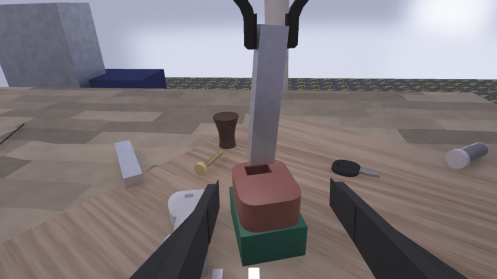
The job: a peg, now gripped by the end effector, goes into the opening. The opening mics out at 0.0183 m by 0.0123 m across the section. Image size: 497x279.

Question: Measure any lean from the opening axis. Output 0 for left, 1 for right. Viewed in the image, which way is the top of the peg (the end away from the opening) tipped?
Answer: 1
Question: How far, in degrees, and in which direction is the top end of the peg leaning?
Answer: 5° to the right
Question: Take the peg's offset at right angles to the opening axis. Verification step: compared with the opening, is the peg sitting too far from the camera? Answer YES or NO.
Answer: NO
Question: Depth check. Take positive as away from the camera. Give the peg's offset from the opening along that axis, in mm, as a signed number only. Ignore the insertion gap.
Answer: -3
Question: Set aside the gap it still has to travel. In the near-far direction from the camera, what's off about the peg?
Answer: It's too near the camera.
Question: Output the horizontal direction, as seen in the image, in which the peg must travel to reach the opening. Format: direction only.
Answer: left
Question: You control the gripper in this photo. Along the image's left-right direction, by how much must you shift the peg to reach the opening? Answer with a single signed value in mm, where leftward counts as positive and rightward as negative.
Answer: +2 mm
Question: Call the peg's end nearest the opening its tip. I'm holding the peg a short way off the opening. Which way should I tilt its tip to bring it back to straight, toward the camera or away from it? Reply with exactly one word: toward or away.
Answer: away
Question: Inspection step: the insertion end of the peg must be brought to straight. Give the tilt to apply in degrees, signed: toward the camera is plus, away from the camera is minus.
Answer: -5°
